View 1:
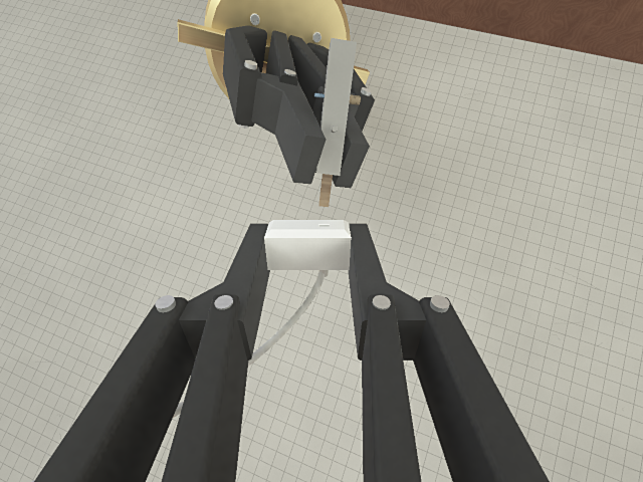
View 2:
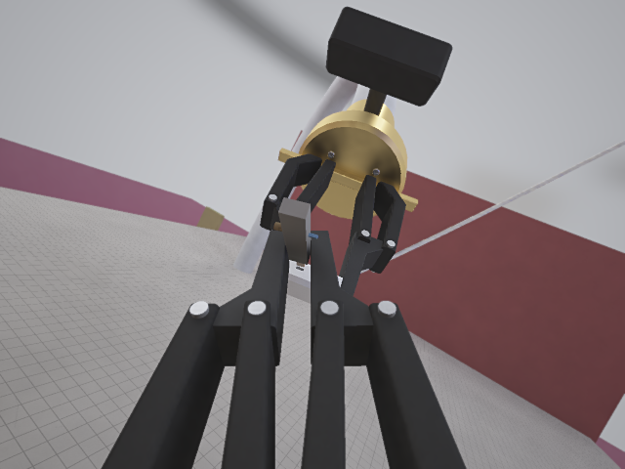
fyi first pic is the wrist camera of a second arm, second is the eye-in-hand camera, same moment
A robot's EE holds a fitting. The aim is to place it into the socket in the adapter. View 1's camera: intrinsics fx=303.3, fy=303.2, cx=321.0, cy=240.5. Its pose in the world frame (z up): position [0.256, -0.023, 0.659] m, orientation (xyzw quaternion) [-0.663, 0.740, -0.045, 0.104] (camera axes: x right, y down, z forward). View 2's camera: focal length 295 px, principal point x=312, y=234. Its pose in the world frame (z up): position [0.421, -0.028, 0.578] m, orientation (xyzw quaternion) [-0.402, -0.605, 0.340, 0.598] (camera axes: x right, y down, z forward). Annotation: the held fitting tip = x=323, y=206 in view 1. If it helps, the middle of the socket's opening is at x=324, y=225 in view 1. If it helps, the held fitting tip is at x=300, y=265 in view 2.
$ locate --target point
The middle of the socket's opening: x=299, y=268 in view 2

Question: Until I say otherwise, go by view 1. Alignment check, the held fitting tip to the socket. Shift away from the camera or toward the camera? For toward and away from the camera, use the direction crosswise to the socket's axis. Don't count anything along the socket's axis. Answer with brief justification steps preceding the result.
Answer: View 1: tip at x=323, y=206, socket at x=324, y=225
View 2: tip at x=300, y=265, socket at x=299, y=268
Let g be the gap along the axis, d the offset away from view 1's camera, and s the offset to the right in view 1
s ≈ -0.2 mm
In view 1 it looks 6.7 mm out along the axis: 0.89 g + 0.46 d = 6.7
In view 2 it looks 1.5 mm out along the axis: 0.53 g - 0.84 d + 0.06 s = 1.5
Solving: g = 6.4 mm, d = 2.2 mm
Answer: toward

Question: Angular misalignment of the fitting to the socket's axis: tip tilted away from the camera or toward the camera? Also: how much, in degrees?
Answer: 17° toward

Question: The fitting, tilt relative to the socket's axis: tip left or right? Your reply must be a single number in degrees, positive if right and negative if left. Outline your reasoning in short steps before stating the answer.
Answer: Tip at x=323, y=206
50 mm back along its center line: x=342, y=50
If it were straight, that would be at x=324, y=38
The difference has a component of 19.1 px right
At about 3.38 px/mm, that's 19.1 / 3.38 = 5.7 mm
Its back end leans asin(5.7 / 50) = 7° that way, so its tip points left
Answer: -7
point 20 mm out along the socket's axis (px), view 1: x=324, y=171
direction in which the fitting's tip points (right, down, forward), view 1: [-0.12, 0.97, 0.23]
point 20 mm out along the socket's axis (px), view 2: x=308, y=243
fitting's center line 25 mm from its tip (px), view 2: x=298, y=244
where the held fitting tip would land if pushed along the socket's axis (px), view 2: x=298, y=272
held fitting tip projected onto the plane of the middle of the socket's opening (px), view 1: x=323, y=222
